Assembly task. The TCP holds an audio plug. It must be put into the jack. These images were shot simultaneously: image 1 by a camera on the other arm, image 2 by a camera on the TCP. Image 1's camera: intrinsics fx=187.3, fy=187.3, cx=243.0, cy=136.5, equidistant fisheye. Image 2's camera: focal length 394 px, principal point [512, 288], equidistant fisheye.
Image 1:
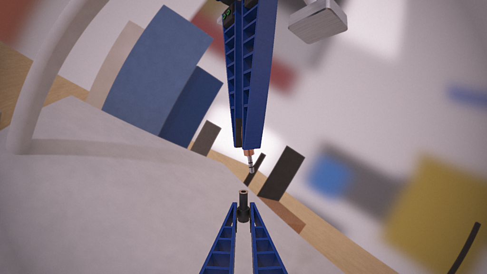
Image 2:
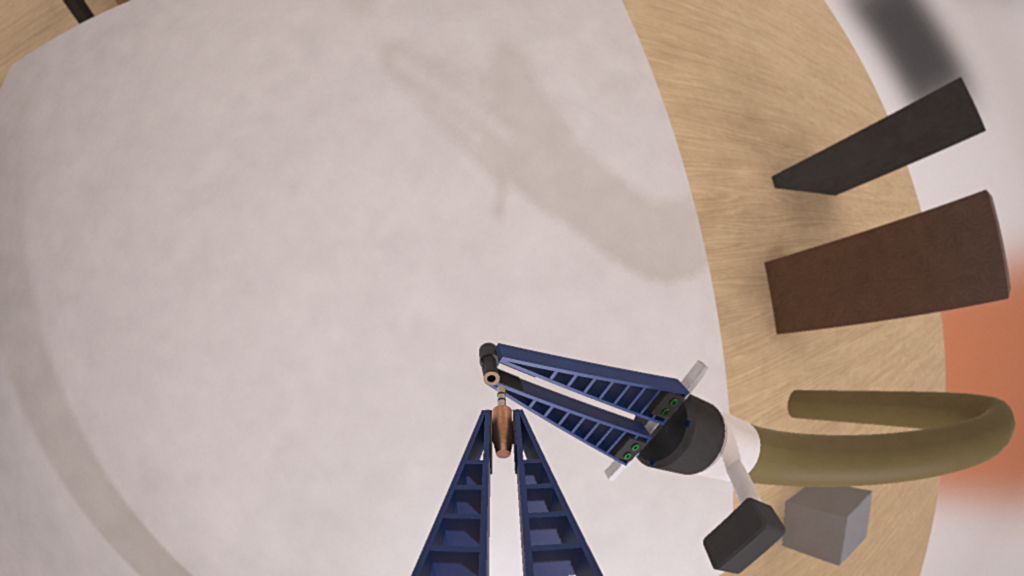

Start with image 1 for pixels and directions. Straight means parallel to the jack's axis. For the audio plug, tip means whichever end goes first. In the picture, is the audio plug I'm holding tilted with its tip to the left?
No

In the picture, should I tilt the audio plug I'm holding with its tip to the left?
Yes

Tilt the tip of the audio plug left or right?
Left

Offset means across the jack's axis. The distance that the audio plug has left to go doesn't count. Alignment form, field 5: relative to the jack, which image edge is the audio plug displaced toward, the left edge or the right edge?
Right edge

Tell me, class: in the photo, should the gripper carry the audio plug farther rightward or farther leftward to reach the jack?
It should carry it farther leftward.

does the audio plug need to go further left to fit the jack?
yes
